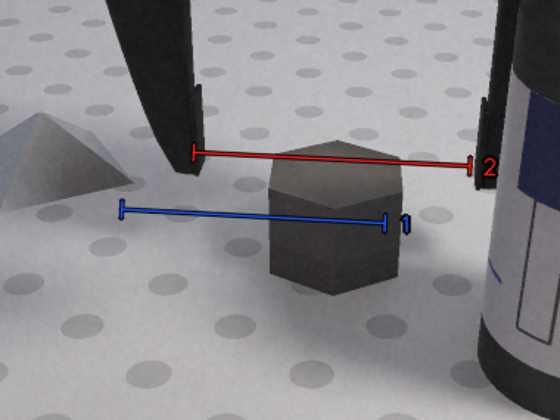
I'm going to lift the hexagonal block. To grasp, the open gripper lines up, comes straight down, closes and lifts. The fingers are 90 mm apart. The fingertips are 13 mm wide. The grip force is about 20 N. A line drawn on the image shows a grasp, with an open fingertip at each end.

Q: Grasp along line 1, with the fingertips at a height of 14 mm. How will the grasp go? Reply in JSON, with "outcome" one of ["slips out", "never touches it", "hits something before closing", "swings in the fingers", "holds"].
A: {"outcome": "hits something before closing"}
